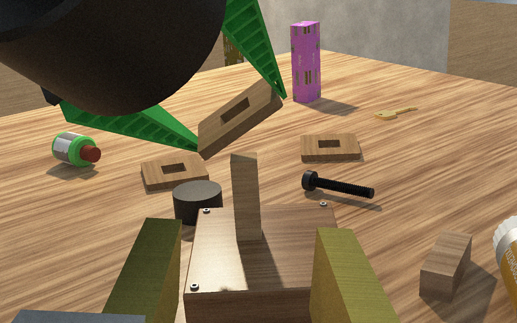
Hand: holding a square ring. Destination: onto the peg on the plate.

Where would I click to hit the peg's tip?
(243, 157)
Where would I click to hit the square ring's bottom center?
(241, 119)
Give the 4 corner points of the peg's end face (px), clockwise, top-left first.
(230, 152), (256, 151), (256, 161), (229, 162)
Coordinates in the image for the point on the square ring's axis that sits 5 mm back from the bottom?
(235, 112)
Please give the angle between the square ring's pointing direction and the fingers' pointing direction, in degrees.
43 deg
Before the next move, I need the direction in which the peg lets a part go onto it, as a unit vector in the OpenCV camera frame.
[0.06, 0.92, 0.38]
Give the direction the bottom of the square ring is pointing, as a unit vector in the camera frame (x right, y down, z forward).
[0.57, 0.74, 0.34]
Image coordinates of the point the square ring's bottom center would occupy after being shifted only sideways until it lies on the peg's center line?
(241, 122)
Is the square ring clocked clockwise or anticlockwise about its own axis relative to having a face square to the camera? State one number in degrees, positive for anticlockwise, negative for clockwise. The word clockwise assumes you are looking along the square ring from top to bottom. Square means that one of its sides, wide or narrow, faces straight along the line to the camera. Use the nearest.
-8
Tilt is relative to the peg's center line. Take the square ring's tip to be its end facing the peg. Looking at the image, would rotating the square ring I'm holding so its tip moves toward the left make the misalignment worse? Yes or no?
No
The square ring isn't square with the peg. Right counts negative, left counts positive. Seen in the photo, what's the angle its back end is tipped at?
32°
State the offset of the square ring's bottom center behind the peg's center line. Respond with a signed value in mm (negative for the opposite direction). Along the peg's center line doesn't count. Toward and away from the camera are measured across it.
4
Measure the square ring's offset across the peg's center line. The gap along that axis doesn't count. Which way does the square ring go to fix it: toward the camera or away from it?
Toward the camera, 4 mm.
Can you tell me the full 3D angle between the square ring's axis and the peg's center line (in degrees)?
32 deg
